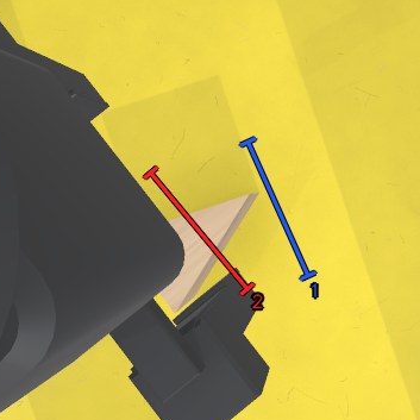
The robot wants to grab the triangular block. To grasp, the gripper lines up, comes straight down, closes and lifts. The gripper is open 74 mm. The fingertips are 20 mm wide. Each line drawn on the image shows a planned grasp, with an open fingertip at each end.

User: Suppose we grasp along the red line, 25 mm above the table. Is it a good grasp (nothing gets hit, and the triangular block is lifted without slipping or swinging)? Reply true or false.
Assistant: true
